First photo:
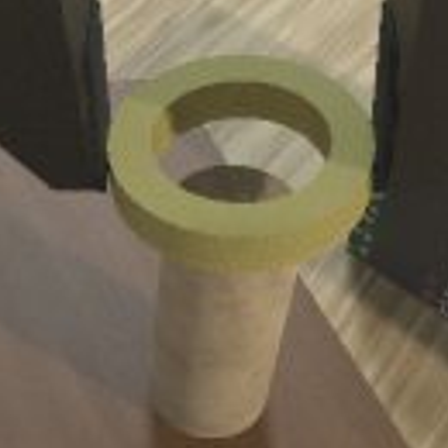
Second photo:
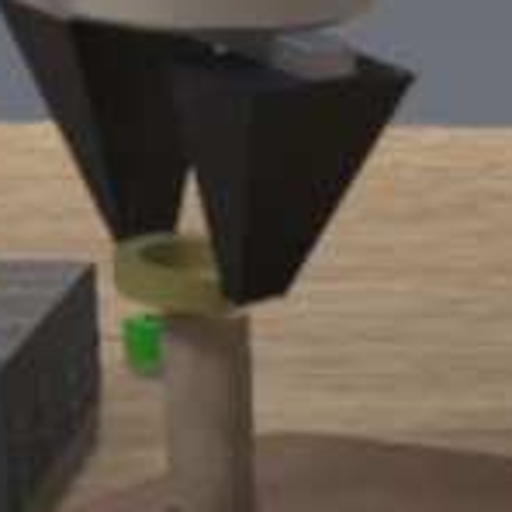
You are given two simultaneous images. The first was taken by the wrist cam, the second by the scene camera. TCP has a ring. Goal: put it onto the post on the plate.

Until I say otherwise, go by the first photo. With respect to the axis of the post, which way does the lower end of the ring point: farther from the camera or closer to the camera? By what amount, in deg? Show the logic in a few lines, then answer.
Lower end at (241, 176)
10 mm back along its center line: (241, 113)
If it were straight, that would be at (251, 116)
The difference has a component of 2.0 px farther from the camera
At about 6.13 px/mm, that's 2.0 / 6.13 = 0.3 mm
Its tail end leans asin(0.3 / 10) = 2° that way, so its lower end points closer to the camera
Answer: 2° closer
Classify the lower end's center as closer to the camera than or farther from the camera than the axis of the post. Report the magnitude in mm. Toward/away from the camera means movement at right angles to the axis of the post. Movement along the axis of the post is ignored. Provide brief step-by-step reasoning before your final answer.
The first photo: lower end at (241, 176), post at (237, 216)
The second photo: lower end at (196, 287), post at (205, 311)
Let g be the gap along the axis, d the offset away from the first photo's camera, and s the offset to the right in the first photo
s ≈ -0.4 mm
In the first photo it looks 4.7 mm out along the axis: 0.66 g + 0.75 d = 4.7
In the second photo it looks 4.6 mm out along the axis: 0.98 g - 0.08 d + 0.16 s = 4.6
Solving: g = 4.9 mm, d = 1.9 mm
Answer: 1.9 mm farther
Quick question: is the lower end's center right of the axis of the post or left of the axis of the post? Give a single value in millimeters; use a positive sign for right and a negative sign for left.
-0.4
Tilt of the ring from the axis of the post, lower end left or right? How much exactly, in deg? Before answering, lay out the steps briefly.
Lower end at (241, 176)
10 mm back along its center line: (241, 113)
If it were straight, that would be at (251, 116)
The difference has a component of 10.9 px left
At about 8.85 px/mm, that's 10.9 / 8.85 = 1.2 mm
Its tail end leans asin(1.2 / 10) = 7° that way, so its lower end points right
Answer: 7° right
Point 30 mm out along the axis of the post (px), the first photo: (270, 26)
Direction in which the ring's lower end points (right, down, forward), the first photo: [0.00, 0.74, 0.68]
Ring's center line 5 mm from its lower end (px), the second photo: (195, 261)
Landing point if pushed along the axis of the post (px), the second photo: (196, 313)
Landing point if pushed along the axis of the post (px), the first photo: (236, 204)
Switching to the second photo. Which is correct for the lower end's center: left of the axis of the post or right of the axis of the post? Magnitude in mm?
1.6 mm left
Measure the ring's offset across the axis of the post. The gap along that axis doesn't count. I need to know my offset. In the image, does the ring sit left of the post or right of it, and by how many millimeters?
Left of it, 1.6 mm
